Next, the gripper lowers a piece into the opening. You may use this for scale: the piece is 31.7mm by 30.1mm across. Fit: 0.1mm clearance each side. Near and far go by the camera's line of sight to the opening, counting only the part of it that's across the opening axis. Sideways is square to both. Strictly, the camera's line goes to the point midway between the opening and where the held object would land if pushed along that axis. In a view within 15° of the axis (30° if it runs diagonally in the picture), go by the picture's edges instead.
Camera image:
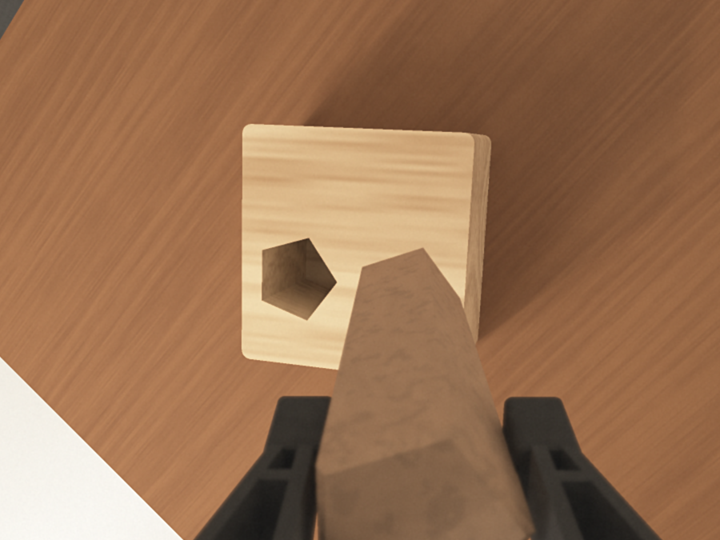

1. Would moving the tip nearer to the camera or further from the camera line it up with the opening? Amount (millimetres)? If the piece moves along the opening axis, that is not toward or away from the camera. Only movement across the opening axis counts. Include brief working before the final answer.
Tip at (405, 296), opening at (295, 278)
Gap along the axis ≈ 39.1 mm
Pushed straight in, it lands at (429, 275)
Its miss has a component of 116.3 px nearer to the camera
Scale that way ≈ 2.55 px/mm
Offset = 116.3 / 2.55 = 45.6 mm
Final answer: 45.6 mm further

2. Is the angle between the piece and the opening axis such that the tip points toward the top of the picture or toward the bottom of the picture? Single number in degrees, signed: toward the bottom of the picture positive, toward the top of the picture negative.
-10

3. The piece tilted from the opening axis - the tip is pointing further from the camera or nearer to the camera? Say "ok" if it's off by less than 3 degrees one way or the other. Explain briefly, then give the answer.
Tip at (405, 296)
50 mm back along its center line: (407, 348)
If it were straight, that would be at (360, 337)
The difference has a component of 32.2 px nearer to the camera
At about 3.86 px/mm, that's 32.2 / 3.86 = 8.3 mm
Its rear end leans asin(8.3 / 50) = 10° that way, so its tip points further from the camera
Final answer: further
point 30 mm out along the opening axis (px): (262, 293)
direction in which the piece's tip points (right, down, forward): [0.01, -0.23, 0.97]
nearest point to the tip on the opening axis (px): (251, 299)
